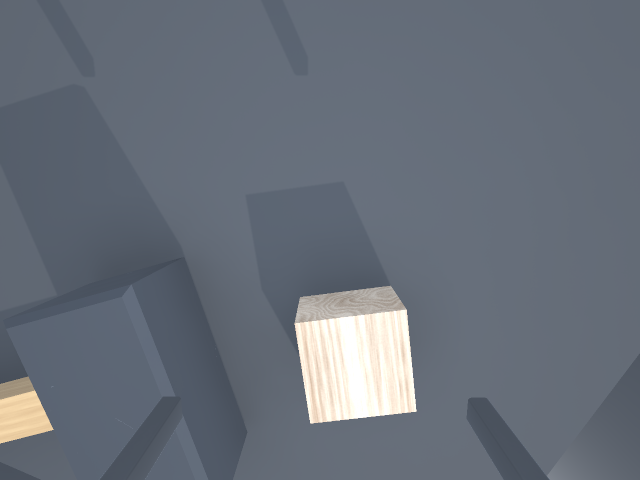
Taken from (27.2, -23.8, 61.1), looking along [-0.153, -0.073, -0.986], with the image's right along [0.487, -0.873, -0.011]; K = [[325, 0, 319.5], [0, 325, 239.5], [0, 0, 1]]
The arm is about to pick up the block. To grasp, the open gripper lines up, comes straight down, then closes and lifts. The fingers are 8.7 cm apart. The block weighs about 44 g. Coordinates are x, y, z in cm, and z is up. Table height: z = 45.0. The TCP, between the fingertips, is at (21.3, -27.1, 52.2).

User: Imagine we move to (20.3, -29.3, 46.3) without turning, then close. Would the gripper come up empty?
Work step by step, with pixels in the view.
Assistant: Open fingertips: (266, 362) and (443, 363)
Their height above the table: 1.3 cm
Way in: clear.
The fingers overlap it by 1.9 cm from their tips.
Width at the pads: 4.8 cm
Once gripped, the pads press on it about 5° from head-on.
Weight: about 44 g
Center of mass: (353, 349), 0.9 cm horizontally from the middle of where it's gripped
The pads can hold that.
Answer: No
